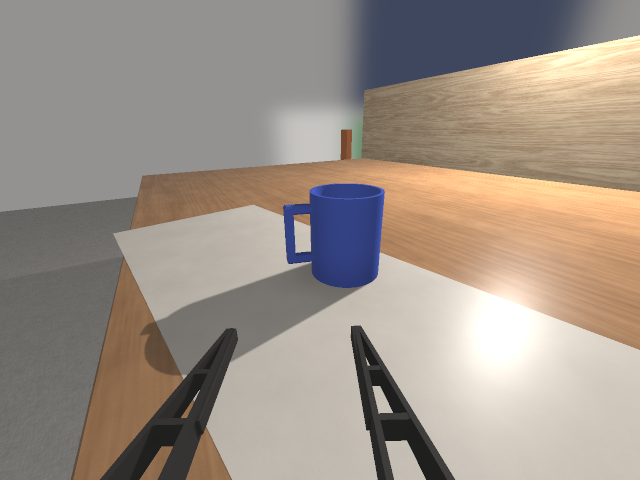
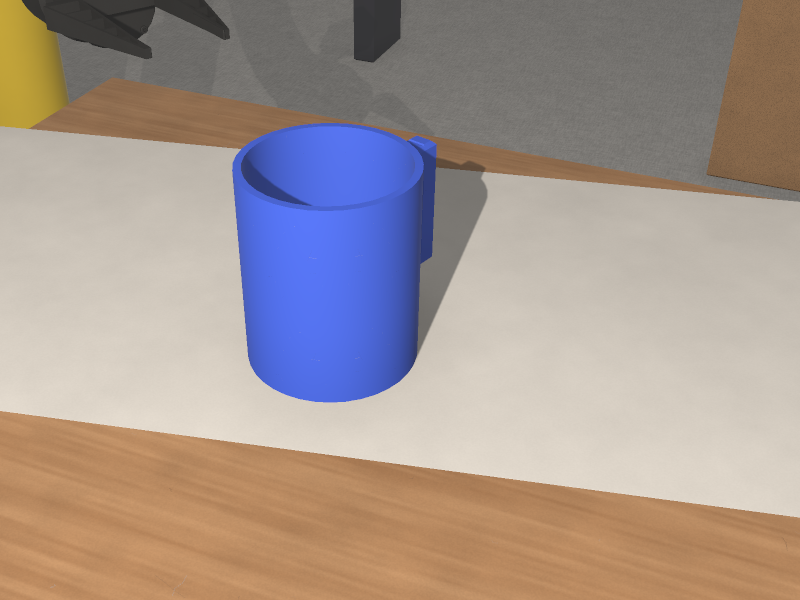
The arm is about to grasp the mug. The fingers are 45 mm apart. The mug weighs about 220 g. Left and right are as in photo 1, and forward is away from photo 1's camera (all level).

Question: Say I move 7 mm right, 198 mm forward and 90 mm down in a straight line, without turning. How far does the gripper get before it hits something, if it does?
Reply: About 105 mm
